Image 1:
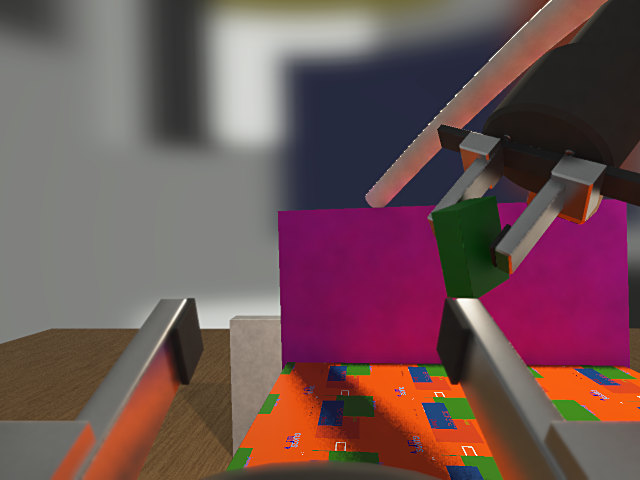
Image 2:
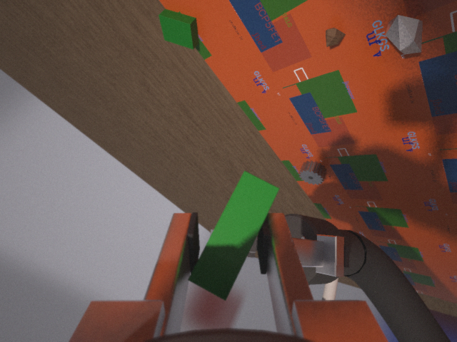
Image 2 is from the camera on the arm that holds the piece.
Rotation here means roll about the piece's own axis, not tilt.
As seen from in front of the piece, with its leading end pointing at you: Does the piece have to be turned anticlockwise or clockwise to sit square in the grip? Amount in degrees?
clockwise, 27°

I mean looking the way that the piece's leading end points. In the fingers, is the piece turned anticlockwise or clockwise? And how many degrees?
clockwise, 27°

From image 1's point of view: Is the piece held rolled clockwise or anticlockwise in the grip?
anticlockwise

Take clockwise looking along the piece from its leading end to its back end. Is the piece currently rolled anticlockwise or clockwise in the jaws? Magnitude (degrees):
anticlockwise, 27°
